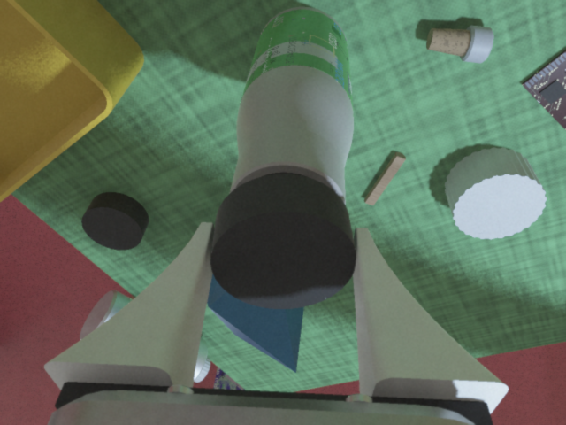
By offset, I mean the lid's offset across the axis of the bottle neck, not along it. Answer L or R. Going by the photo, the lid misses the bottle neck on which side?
L
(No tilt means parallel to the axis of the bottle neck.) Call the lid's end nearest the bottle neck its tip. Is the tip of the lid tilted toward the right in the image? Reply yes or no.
no
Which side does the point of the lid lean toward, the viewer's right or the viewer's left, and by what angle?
The viewer's left, 5°
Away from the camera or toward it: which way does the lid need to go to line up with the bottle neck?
toward
